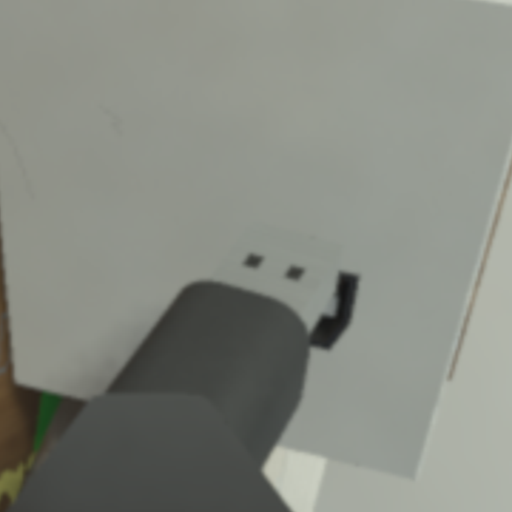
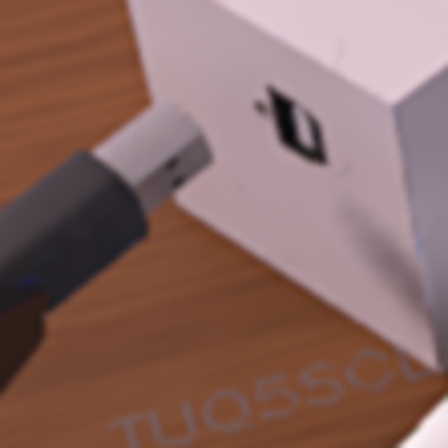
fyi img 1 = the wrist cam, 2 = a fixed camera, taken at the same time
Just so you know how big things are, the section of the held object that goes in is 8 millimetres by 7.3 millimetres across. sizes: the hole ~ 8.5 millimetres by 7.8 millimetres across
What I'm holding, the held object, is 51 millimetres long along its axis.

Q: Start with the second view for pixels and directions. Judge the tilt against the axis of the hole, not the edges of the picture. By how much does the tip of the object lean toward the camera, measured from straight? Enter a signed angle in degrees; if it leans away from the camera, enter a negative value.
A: 6°
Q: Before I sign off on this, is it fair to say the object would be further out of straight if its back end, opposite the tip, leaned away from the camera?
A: Yes
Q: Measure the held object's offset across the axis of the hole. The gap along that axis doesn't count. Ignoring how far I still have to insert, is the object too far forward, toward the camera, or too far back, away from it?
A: It's too far back.
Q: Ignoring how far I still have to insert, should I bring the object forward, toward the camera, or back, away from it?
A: I should bring it forward.
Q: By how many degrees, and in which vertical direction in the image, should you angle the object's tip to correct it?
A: 2° down
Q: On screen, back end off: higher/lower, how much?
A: Lower, 2°
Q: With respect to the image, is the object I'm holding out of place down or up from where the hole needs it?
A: up
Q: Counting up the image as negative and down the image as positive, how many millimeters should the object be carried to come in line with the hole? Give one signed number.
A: +7.3 mm
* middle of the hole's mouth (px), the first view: [300, 304]
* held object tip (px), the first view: [292, 269]
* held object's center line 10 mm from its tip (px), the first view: [249, 334]
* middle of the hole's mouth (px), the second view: [298, 129]
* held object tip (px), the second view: [191, 131]
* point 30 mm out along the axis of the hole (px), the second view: [110, 266]
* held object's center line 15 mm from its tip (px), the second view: [97, 205]
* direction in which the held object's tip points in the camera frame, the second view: [0.67, -0.59, 0.45]
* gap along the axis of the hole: 8.5 mm
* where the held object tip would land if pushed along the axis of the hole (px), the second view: [243, 95]
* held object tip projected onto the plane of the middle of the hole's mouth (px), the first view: [315, 213]
